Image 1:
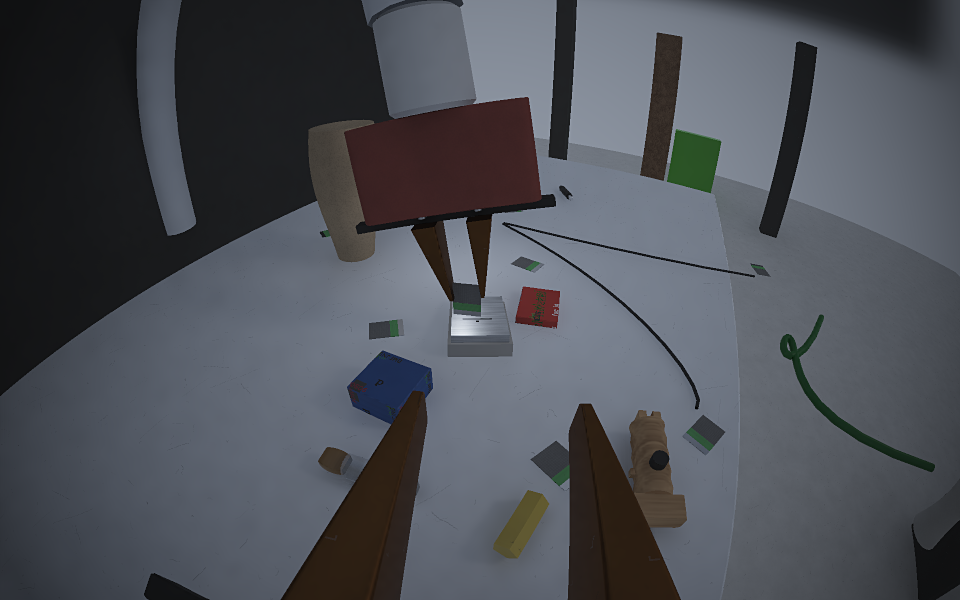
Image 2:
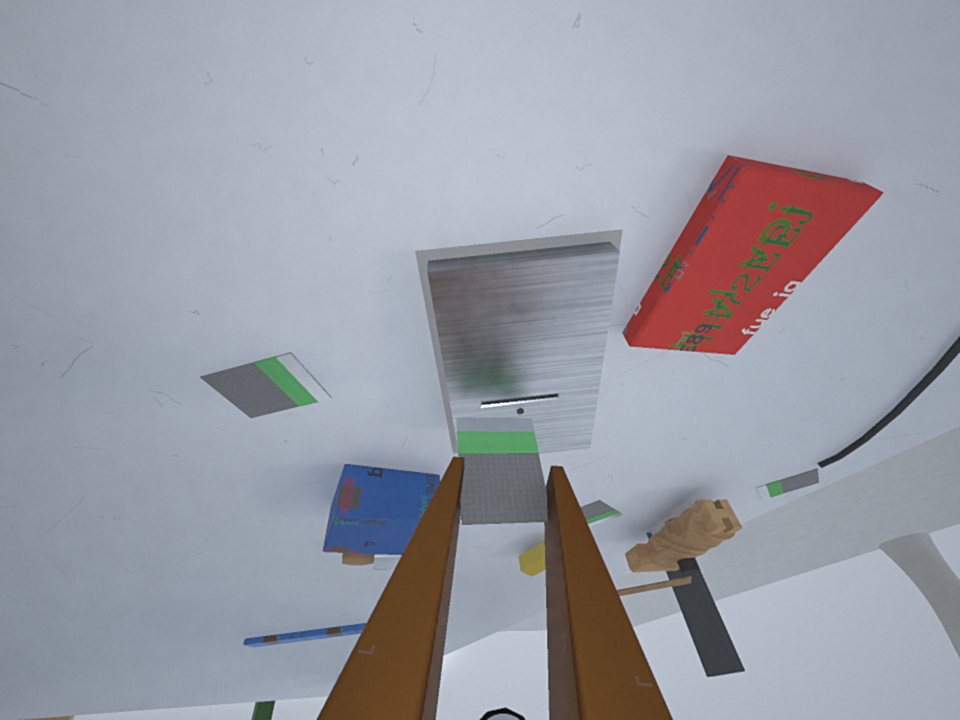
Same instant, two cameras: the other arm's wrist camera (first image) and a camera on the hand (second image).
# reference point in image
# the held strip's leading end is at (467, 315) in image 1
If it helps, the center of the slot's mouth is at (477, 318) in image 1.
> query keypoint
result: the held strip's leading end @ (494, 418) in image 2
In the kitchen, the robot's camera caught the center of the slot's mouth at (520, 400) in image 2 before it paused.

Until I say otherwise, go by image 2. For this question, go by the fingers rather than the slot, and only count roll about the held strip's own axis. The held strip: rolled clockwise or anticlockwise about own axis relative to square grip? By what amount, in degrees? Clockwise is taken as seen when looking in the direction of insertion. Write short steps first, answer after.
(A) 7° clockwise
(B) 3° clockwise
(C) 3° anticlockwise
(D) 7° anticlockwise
Across its leading end, its midline runs from (457, 418) to (531, 418)
Square in the fingers, that would run from (456, 420) to (531, 416)
So it's rolled about 7° clockwise
Final answer: A
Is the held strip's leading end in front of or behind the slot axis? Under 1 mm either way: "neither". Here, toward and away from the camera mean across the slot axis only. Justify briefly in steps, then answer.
Image 2: leading end at (494, 418), slot at (520, 400)
Image 1: leading end at (467, 315), slot at (477, 318)
Let g be the gap along the axis, d the offset away from image 2's camera, and s the offset to the right in image 2
s ≈ -7.2 mm
In image 2 it looks 3.0 mm out along the axis: 0.7 g + 0.71 d + 0.04 s = 3.0
In image 1 it looks 2.7 mm out along the axis: 0.88 g - 0.47 d + 0.07 s = 2.7
Solving: g = 4.0 mm, d = 0.7 mm
Final answer: neither
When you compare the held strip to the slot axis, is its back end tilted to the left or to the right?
left
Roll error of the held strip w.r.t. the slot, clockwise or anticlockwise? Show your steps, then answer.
Across its leading end, its midline runs from (457, 418) to (531, 418)
Matched to the slot, that would run from (457, 422) to (531, 414)
So it's rolled about 11° clockwise
Final answer: clockwise
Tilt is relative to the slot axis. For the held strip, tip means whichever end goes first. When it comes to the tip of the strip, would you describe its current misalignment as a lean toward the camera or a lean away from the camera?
Toward
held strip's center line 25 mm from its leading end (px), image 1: (466, 285)
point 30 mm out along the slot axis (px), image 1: (477, 279)
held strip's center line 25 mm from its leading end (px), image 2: (507, 518)
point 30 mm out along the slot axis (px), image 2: (544, 505)
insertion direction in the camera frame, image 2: [-0.08, -0.60, 0.79]
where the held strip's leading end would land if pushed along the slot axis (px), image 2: (492, 407)
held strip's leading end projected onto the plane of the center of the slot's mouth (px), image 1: (467, 320)
